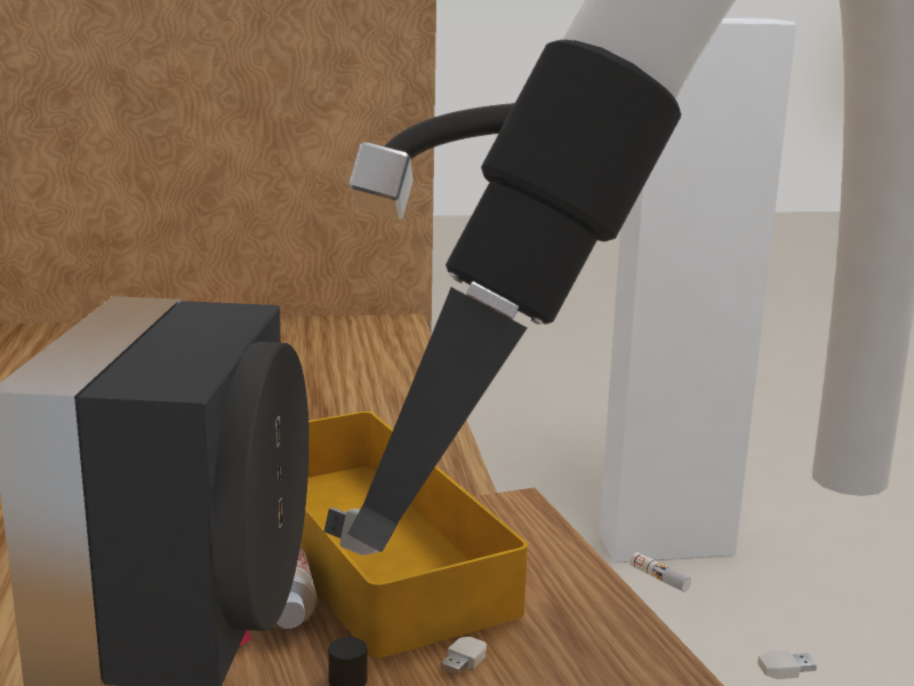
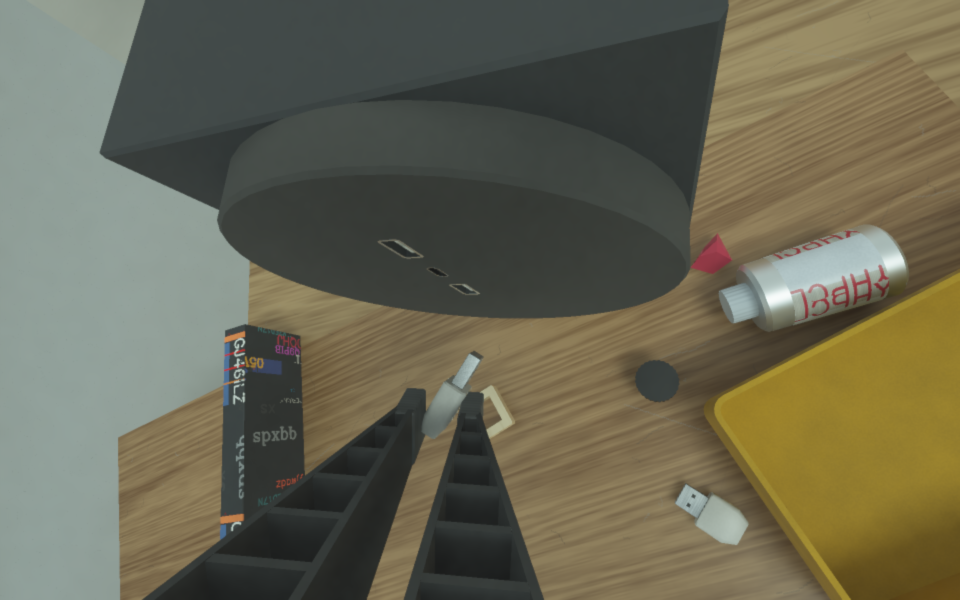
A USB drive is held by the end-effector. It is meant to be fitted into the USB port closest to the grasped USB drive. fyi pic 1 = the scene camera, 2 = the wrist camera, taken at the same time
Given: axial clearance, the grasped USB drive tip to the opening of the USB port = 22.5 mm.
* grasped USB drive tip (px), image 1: (328, 519)
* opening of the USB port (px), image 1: (280, 512)
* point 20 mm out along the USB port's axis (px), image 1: (321, 515)
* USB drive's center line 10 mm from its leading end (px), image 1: (344, 526)
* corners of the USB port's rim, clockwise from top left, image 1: (281, 498), (282, 522), (279, 527), (278, 503)
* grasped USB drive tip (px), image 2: (477, 354)
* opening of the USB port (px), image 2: (464, 289)
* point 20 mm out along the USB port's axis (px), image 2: (459, 345)
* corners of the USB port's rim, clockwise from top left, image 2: (450, 284), (464, 284), (478, 293), (465, 293)
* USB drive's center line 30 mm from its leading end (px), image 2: (432, 427)
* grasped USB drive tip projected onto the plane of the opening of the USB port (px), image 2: (482, 292)
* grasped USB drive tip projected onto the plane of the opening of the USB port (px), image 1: (282, 517)
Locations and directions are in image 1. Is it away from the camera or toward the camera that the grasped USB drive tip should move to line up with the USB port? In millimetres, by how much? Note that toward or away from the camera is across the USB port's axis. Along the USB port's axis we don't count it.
toward, 6.4 mm
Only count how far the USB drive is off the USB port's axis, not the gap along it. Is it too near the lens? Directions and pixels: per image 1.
No
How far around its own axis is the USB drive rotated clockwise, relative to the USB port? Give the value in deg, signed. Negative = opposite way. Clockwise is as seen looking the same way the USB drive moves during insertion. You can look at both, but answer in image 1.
19
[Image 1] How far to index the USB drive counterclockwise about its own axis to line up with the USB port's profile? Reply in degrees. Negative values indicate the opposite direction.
19
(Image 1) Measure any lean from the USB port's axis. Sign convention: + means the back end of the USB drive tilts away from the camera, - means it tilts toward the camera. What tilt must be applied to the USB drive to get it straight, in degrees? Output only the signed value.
+26
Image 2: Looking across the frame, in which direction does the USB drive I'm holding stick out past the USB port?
To the right.
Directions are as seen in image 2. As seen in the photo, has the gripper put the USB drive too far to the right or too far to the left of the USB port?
It has put it too far to the right.
